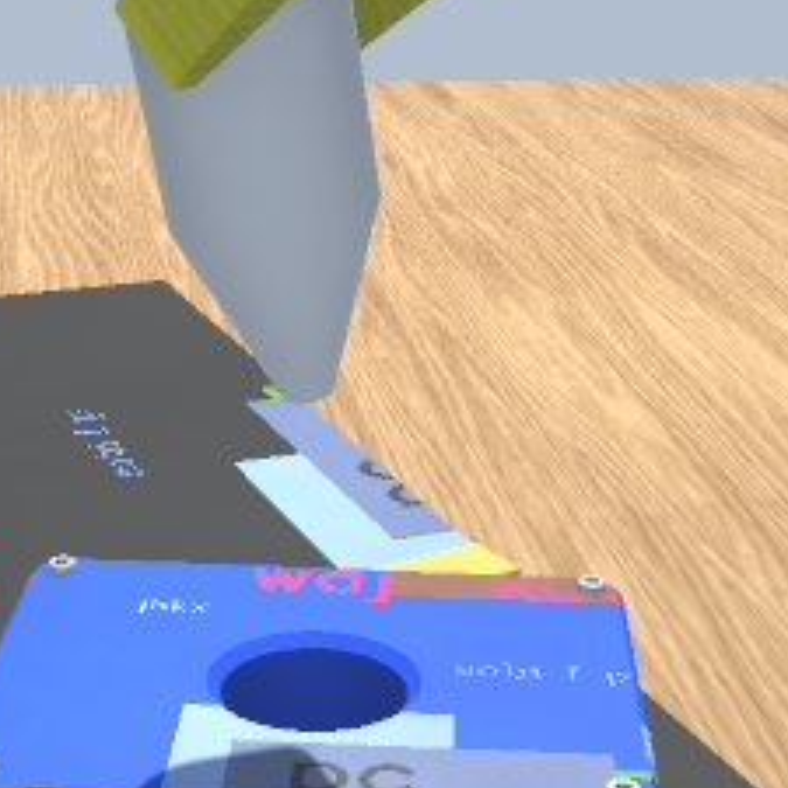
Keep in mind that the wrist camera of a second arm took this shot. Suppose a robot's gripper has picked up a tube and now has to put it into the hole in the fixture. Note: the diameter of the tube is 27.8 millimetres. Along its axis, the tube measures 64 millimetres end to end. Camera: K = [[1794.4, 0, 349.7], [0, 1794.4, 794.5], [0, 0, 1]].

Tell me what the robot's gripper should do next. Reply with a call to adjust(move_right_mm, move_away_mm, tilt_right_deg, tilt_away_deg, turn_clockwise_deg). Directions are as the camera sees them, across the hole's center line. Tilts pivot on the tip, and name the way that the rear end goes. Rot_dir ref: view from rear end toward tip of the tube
adjust(1.2, 1.6, 10, 2, 0)
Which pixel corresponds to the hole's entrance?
[314, 679]
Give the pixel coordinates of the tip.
[308, 393]
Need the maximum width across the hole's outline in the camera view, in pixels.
188 px
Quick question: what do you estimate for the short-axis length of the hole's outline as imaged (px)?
88 px
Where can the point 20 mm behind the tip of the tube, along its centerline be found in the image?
[281, 248]
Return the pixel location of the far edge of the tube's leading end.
[308, 384]
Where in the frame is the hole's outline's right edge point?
[408, 679]
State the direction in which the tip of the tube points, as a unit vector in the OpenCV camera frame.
[0.16, 0.82, 0.55]
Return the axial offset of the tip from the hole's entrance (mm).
44.8 mm
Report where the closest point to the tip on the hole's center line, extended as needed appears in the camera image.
[316, 389]
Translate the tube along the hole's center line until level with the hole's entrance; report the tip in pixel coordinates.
[306, 684]
